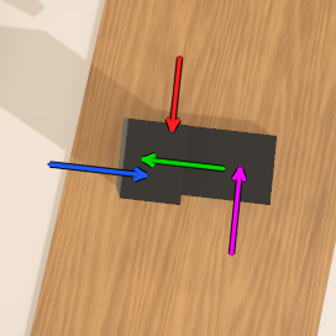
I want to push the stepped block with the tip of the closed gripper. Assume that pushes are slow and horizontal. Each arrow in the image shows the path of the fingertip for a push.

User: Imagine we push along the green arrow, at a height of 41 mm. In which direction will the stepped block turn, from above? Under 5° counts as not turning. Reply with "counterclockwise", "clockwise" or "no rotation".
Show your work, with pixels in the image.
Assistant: The push goes from (223, 168) to (143, 159).
In the image, it goes mostly left.
The center of mass is at (168, 159). Projected to the push's height, it's at (172, 161).
The push's line passes through the center of mass.
Pushing left, through the center of mass, slides it with almost no turn.
Answer: no rotation
